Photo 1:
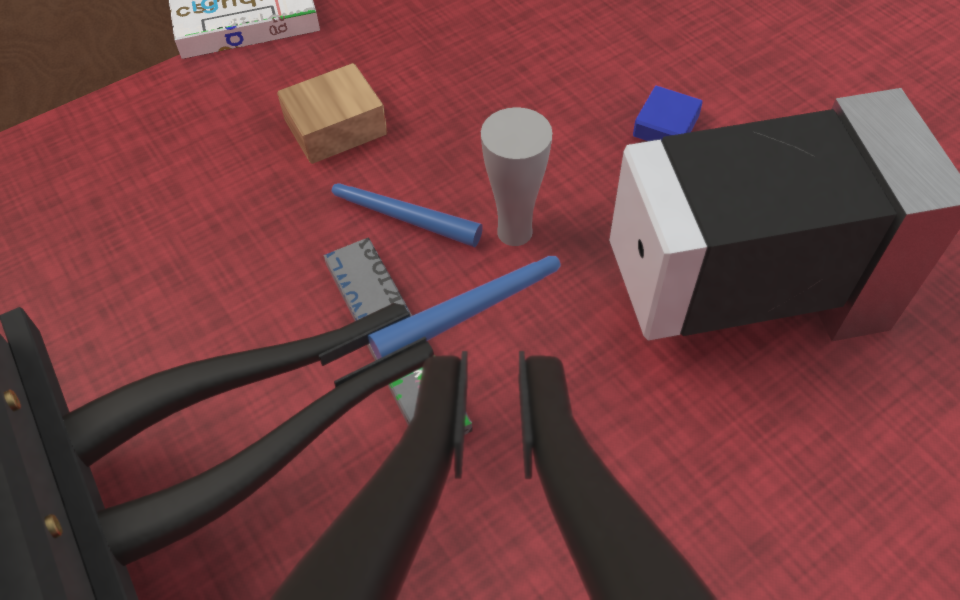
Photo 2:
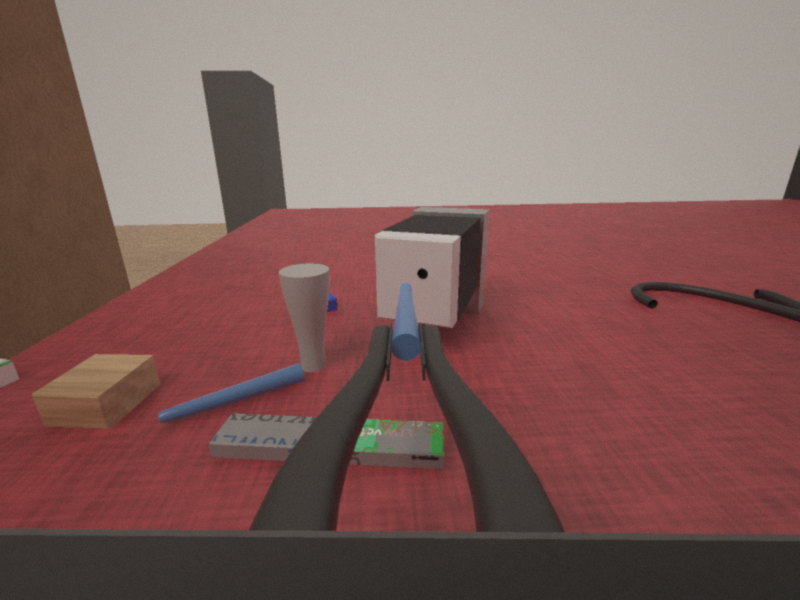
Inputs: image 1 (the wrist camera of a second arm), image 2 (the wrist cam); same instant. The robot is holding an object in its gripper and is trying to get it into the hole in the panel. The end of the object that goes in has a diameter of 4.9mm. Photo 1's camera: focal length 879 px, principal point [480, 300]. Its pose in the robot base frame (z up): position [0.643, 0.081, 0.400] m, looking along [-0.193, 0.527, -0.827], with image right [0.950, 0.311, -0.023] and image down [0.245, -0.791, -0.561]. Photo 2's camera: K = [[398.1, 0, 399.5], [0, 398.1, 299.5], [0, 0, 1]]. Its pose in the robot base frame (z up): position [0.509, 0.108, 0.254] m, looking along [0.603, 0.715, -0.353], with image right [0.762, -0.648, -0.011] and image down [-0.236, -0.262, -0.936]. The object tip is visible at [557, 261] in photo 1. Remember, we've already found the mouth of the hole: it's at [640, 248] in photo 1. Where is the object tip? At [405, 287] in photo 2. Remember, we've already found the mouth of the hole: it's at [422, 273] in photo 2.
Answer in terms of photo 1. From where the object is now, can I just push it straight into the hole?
Not yet. Tilt the object's back end 15 degrees up in the image and 13 degrees away from the camera, pivoting on its tip. Shift the object 0.05 cm down in the image and 0.13 cm away from the camera. Then slide it straight in.
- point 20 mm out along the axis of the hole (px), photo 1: [573, 260]
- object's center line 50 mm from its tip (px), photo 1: [400, 337]
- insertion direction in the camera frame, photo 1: [0.98, -0.17, 0.09]
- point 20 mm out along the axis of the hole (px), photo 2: [408, 286]
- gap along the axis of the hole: 2.47 cm
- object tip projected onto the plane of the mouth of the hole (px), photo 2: [423, 271]
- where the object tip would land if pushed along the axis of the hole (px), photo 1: [641, 246]
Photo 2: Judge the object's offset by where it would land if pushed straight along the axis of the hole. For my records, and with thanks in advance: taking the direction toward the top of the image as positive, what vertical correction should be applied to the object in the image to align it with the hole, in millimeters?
-1.4 mm
